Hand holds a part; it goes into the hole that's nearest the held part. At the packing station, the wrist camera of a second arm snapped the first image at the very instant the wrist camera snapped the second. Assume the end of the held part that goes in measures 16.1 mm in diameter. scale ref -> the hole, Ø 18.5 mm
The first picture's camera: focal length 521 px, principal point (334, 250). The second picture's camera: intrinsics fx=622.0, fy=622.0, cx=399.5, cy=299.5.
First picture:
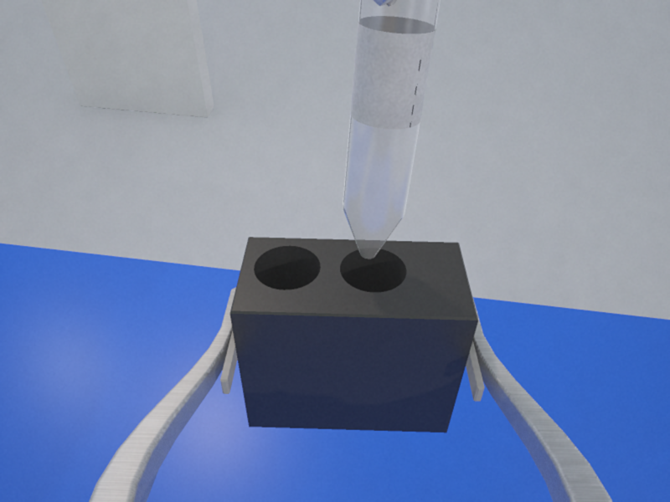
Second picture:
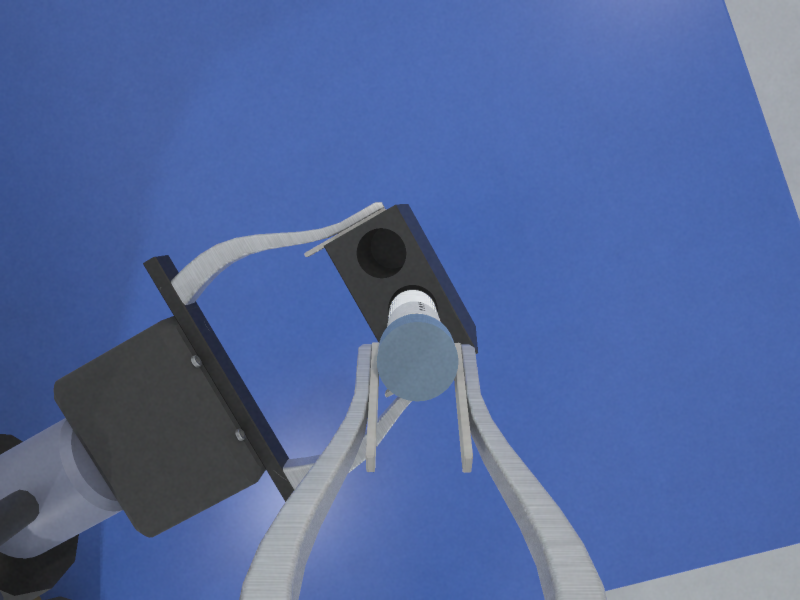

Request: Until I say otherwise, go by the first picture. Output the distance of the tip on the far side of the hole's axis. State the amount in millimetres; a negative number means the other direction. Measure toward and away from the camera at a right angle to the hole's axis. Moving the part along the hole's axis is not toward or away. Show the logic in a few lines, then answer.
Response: Tip at (367, 254), hole at (373, 269)
Gap along the axis ≈ 4.4 mm
Pushed straight in, it lands at (367, 266)
Its miss has a component of 2.1 px further from the camera
Scale that way ≈ 2.39 px/mm
Offset = 2.1 / 2.39 = 0.9 mm
=> 0.9
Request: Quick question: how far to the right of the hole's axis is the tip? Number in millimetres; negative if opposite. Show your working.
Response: Tip at (367, 254), hole at (373, 269)
Gap along the axis ≈ 4.4 mm
Pushed straight in, it lands at (367, 266)
Its miss has a component of 6.4 px to the left
Scale that way ≈ 3.6 px/mm
Offset = 6.4 / 3.6 = 1.8 mm
=> -1.8
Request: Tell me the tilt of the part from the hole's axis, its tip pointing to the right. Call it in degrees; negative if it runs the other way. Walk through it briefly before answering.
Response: Tip at (367, 254)
50 mm back along its center line: (391, 68)
If it were straight, that would be at (380, 74)
The difference has a component of 10.0 px to the right
At about 4.66 px/mm, that's 10.0 / 4.66 = 2.1 mm
Its rear end leans asin(2.1 / 50) = 2° that way, so its tip points to the left
=> -2
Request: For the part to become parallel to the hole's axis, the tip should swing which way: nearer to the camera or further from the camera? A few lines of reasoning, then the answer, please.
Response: If it were straight, the part would be seen about 50° from end-on
It's seen about 55° from end-on
Its rear end leans 55 - 50 = 5° further from the camera, so its tip points nearer to the camera
=> Further
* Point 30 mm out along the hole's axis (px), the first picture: (380, 176)
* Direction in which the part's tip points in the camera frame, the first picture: [-0.07, 0.82, 0.57]
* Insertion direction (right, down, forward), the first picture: [-0.01, 0.77, 0.64]
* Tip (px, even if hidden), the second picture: (412, 306)
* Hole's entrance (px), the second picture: (412, 309)
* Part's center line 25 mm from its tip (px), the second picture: (413, 319)
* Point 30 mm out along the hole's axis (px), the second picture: (405, 325)
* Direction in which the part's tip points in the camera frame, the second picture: [0.00, -0.16, 0.99]
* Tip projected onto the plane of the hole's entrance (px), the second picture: (413, 304)
